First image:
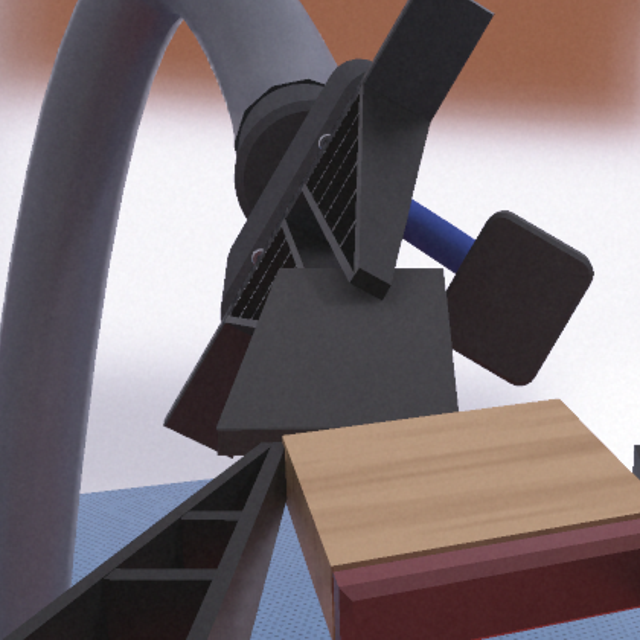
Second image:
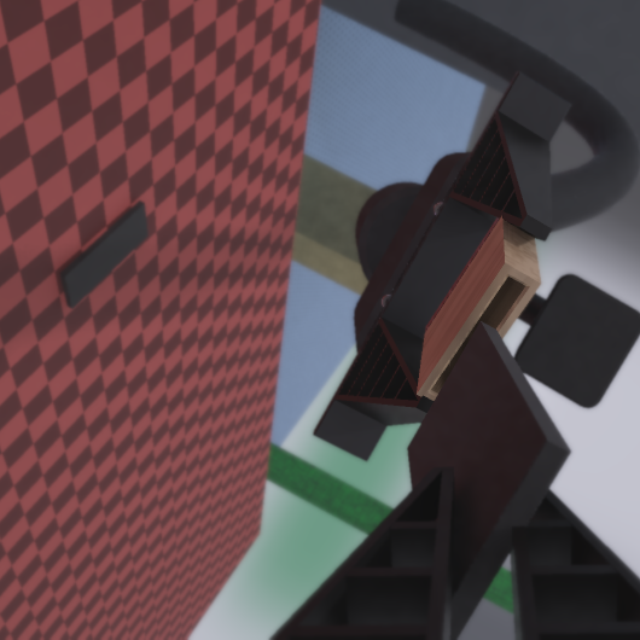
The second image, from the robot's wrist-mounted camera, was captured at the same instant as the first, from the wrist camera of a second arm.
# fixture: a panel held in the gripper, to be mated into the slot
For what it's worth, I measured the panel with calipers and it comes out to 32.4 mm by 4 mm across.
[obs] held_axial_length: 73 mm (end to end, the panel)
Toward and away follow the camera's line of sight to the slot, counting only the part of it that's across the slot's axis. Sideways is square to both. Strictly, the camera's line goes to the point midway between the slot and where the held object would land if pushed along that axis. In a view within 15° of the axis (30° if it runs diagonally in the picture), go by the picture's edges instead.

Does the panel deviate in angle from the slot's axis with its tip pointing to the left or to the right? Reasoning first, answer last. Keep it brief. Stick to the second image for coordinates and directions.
Tip at [451, 388]
50 mm back along its center line: [478, 478]
If it were straight, that would be at [440, 542]
The difference has a component of 34.9 px to the right
At about 6.11 px/mm, that's 34.9 / 6.11 = 5.7 mm
Its rear end leans asin(5.7 / 50) = 7° that way, so its tip points to the left
So: left
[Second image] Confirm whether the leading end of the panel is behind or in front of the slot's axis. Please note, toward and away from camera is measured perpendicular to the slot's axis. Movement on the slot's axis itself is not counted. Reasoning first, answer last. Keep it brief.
Tip at [451, 388], slot at [477, 340]
Gap along the axis ≈ 5.5 mm
Pushed straight in, it lands at [452, 376]
Its miss has a component of 36.4 px away from the viewer
Scale that way ≈ 3.98 px/mm
Offset = 36.4 / 3.98 = 9.1 mm
So: behind
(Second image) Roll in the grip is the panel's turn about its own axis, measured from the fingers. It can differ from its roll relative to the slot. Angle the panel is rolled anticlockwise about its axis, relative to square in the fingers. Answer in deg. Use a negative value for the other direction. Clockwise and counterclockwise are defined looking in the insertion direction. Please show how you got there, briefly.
Across its tip, its midline runs from [414, 451] to [488, 325]
Square in the fingers, that would run from [452, 459] to [449, 316]
So it's rolled about 31° clockwise
So: -31
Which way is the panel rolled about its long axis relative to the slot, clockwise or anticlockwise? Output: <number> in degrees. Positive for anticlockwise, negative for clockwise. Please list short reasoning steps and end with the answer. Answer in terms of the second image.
Across its tip, its midline runs from [414, 451] to [488, 325]
Matched to the slot, that would run from [414, 451] to [489, 325]
So it's rolled about 1° anticlockwise
So: 1
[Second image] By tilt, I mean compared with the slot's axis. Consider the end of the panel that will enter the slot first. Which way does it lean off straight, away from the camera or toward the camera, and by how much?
Away from the camera, 14°
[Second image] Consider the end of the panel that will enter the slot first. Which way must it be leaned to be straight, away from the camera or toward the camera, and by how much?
Toward the camera, 14°
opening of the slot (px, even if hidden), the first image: [426, 448]
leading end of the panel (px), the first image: [338, 441]
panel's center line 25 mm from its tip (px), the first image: [348, 370]
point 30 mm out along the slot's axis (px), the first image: [372, 363]
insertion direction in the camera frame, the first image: [0.31, 0.26, -0.92]
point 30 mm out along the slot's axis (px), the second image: [475, 414]
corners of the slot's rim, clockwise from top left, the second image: [508, 277], [526, 287], [447, 400], [430, 391]
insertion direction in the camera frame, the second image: [0.01, -0.43, 0.90]
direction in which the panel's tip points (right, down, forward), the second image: [-0.12, -0.21, 0.97]
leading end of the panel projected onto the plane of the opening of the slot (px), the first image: [347, 460]
